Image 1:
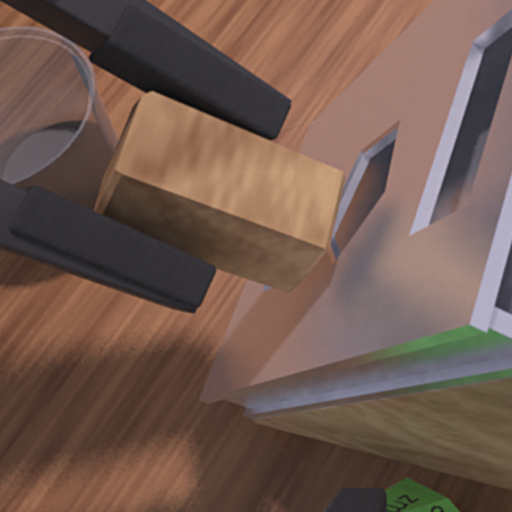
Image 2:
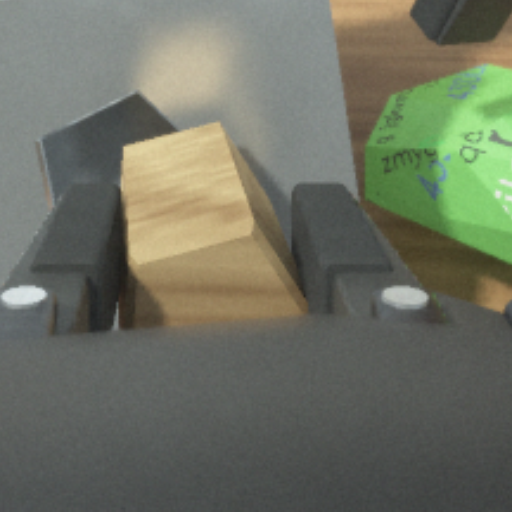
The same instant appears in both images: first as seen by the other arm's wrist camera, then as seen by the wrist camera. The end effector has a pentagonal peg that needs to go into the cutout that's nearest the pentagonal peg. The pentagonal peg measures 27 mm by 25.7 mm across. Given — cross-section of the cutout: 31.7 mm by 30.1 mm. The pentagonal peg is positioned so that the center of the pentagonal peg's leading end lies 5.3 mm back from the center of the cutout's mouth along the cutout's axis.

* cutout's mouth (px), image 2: (123, 181)
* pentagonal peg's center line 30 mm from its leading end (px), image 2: (205, 282)
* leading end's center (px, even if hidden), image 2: (186, 193)
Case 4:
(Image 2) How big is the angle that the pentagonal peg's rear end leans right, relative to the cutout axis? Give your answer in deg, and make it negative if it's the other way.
5
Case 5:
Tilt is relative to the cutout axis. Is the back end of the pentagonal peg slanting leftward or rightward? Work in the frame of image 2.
It slants rightward.
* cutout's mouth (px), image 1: (359, 191)
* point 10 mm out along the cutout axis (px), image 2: (119, 208)
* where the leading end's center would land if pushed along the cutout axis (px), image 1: (339, 239)
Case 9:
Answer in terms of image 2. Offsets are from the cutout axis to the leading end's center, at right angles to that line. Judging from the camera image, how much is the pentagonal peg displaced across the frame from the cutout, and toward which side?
11.2 mm toward the right
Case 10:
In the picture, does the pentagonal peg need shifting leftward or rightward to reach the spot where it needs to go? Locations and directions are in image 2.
It needs shifting leftward.
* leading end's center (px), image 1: (316, 228)
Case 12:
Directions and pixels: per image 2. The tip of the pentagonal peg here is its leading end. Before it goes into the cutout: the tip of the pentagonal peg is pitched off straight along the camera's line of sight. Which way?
Away from the lens
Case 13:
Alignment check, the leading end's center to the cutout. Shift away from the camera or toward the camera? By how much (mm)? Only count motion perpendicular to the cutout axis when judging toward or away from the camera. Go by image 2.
away, 1.4 mm
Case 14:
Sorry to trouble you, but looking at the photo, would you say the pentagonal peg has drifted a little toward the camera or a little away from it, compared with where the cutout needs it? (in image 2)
toward
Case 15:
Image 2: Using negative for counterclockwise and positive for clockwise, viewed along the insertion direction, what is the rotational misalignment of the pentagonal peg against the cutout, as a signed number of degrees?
+14°
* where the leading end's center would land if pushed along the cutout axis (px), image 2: (186, 179)
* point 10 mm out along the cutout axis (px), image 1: (316, 170)
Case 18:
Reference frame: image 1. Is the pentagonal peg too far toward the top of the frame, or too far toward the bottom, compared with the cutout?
Too far toward the bottom
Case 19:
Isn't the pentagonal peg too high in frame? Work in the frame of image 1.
No
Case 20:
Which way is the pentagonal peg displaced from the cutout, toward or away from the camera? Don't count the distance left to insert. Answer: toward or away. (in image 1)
toward
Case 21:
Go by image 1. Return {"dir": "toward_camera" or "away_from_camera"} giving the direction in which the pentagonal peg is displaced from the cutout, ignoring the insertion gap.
{"dir": "toward_camera"}
